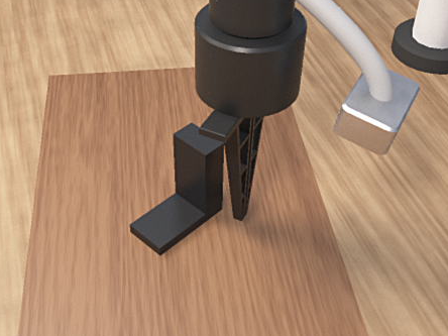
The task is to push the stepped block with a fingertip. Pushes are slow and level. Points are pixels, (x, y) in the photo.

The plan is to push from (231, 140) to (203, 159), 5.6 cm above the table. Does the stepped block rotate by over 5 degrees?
Yes.
